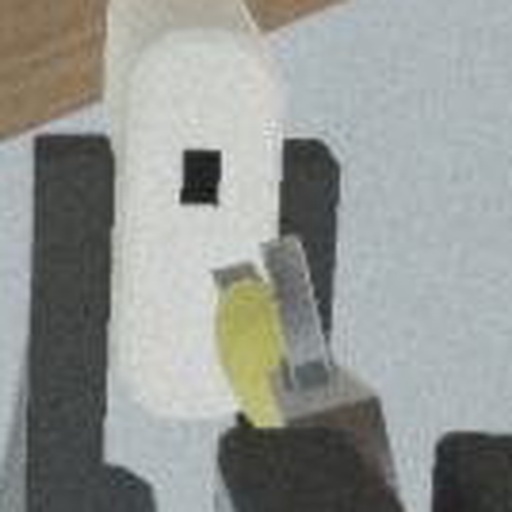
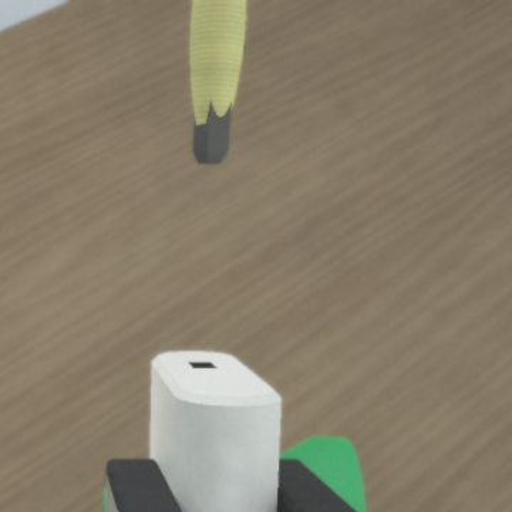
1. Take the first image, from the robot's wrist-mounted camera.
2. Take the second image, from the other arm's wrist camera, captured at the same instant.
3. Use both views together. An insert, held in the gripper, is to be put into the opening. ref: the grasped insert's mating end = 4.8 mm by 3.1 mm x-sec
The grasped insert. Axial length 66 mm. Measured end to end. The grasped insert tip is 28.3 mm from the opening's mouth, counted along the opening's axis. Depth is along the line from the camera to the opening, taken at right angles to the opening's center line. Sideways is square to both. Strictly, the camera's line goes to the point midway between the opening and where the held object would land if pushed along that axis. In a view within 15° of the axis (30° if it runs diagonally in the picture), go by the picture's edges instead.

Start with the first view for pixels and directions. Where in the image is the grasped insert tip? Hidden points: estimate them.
[235, 289]

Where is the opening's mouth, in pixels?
[201, 177]

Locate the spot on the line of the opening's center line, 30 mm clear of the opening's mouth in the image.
[237, 281]

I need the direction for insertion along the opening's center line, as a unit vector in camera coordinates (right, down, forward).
[0.00, -0.26, 0.97]

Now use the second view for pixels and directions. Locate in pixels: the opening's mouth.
[202, 364]

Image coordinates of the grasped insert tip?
[209, 163]

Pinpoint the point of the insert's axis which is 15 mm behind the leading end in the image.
[216, 51]

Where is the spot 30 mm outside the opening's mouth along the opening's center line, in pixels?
[207, 151]

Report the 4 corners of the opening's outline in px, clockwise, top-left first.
[187, 361], [210, 361], [217, 368], [193, 368]

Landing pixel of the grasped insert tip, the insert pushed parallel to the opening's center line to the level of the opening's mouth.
[203, 366]

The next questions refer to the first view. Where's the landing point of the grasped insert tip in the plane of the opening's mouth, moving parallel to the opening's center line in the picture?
[200, 190]

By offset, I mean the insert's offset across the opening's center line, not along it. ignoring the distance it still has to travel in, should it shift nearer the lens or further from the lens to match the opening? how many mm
nearer the lens, 1 mm

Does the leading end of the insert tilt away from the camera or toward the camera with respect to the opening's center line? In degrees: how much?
away, 1 deg

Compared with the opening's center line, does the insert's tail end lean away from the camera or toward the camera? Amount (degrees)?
toward, 1 deg

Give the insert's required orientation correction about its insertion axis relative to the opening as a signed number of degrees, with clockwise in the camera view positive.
16°

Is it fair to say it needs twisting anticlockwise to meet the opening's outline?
No

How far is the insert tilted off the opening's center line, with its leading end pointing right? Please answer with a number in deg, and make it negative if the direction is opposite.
-3

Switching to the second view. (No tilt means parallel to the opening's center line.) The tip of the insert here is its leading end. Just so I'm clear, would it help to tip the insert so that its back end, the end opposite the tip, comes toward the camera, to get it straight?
Yes

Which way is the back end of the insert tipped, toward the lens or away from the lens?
Away from the lens
